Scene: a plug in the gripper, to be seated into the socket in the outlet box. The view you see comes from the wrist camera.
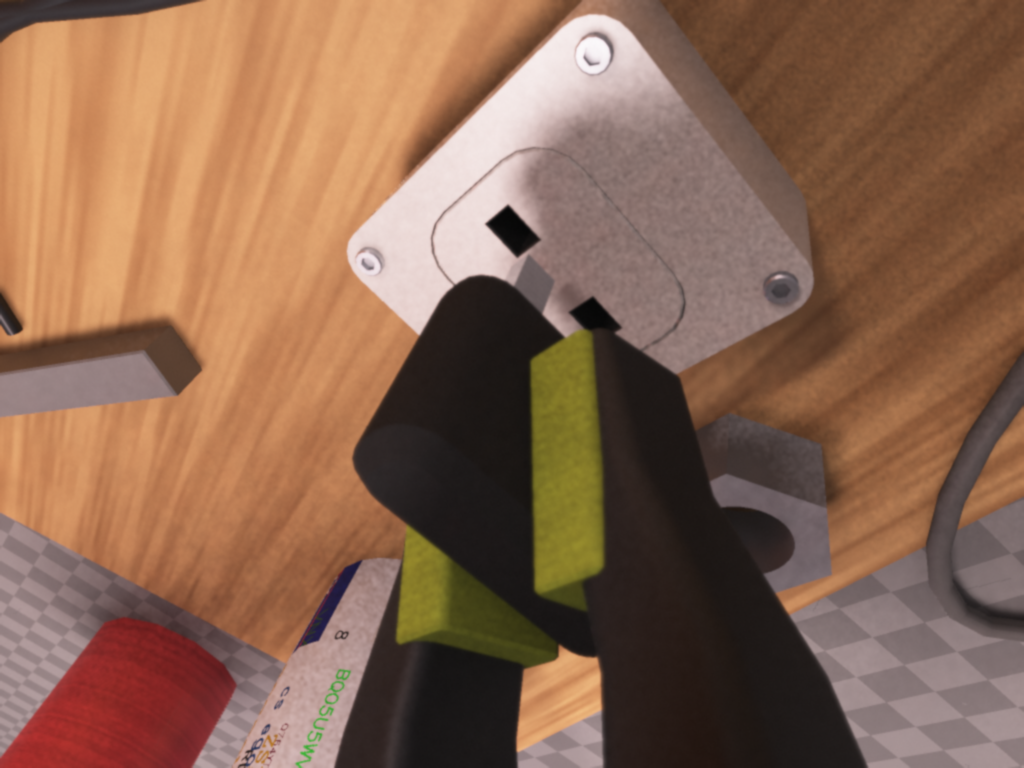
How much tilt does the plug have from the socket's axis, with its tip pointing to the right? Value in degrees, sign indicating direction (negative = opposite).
-1
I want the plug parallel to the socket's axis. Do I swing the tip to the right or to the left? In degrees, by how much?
Right, 1°
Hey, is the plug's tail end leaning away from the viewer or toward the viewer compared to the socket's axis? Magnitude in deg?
0°
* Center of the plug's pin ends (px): [578, 318]
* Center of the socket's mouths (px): [555, 277]
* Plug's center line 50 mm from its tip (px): [504, 560]
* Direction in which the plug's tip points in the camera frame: [0.24, -0.63, 0.74]
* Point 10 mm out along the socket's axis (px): [542, 307]
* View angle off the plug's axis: 36°
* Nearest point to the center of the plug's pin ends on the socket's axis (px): [543, 305]
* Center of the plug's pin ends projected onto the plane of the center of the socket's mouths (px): [588, 289]
